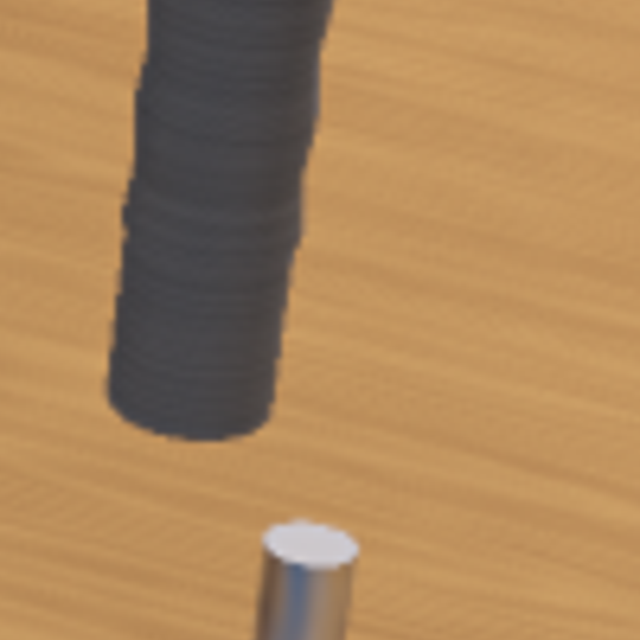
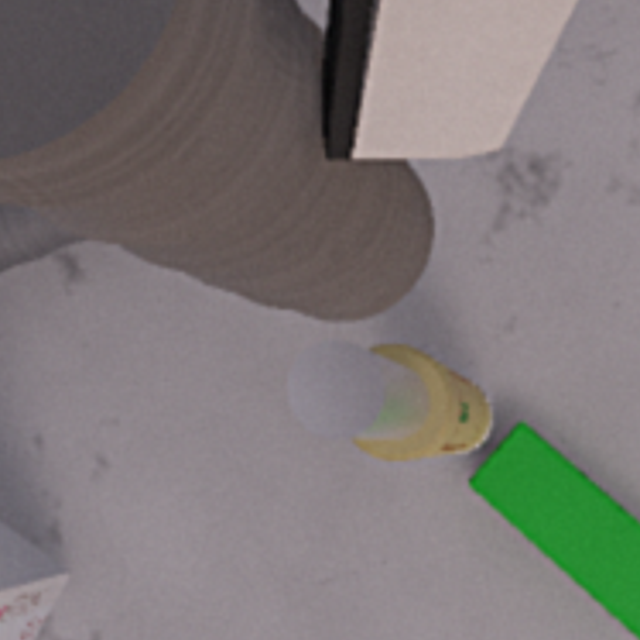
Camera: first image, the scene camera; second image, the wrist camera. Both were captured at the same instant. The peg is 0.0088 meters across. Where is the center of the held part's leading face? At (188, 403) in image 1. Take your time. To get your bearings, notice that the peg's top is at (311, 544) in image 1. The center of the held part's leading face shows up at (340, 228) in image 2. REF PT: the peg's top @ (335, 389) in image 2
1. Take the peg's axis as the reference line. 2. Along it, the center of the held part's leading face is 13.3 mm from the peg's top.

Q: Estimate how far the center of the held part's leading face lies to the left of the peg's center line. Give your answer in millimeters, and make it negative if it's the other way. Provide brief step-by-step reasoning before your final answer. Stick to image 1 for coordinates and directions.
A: Leading end at (188, 403), peg at (311, 544)
Gap along the axis ≈ 13.3 mm
Pushed straight on, it lands at (173, 533)
Its miss has a component of 138.0 px to the left
Scale that way ≈ 10.77 px/mm
Offset = 138.0 / 10.77 = 12.8 mm
So: 12.8
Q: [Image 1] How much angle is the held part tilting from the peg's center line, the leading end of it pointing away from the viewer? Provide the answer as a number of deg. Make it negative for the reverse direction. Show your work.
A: If it were straight, the held part would be seen about 65° from end-on
It's seen about 63° from end-on
Its tail end leans 65 - 63 = 2° toward the viewer, so its leading end points away from the viewer
So: 2
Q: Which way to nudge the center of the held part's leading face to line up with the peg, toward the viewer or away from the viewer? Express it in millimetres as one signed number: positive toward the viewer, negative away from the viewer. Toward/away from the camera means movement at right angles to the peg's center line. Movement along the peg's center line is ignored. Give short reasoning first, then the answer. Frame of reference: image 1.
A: Leading end at (188, 403), peg at (311, 544)
Gap along the axis ≈ 13.3 mm
Pushed straight on, it lands at (173, 533)
Its miss has a component of 5.9 px toward the viewer
Scale that way ≈ 4.8 px/mm
Offset = 5.9 / 4.8 = 1.2 mm
So: -1.2
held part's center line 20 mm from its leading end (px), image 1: (214, 205)
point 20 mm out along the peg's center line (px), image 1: (336, 349)
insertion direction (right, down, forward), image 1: [-0.11, 0.90, 0.42]
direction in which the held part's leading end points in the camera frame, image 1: [-0.12, 0.89, 0.44]
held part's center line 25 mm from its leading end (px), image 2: (271, 175)
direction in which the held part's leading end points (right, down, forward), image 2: [0.31, 0.21, 0.92]
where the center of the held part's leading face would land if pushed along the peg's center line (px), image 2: (362, 248)
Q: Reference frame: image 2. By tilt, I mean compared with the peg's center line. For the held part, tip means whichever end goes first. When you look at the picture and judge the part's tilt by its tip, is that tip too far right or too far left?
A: The tip is too far right.
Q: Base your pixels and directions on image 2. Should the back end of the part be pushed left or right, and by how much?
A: Right, 2°
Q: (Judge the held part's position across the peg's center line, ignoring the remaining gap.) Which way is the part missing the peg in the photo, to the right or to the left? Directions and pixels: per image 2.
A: It's missing it to the right.
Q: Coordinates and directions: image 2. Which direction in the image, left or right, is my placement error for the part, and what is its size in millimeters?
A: Right, 2.8 mm
